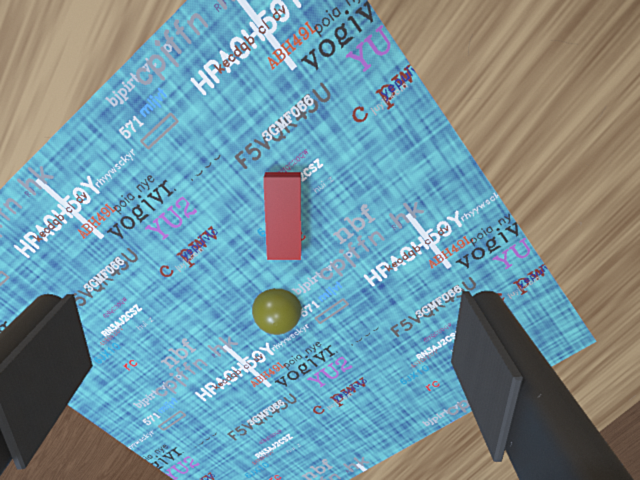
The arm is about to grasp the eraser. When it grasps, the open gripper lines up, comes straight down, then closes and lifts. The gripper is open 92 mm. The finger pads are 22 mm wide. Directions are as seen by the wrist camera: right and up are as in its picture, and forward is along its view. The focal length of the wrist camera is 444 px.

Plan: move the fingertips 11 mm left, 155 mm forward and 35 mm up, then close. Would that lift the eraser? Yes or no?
Yes
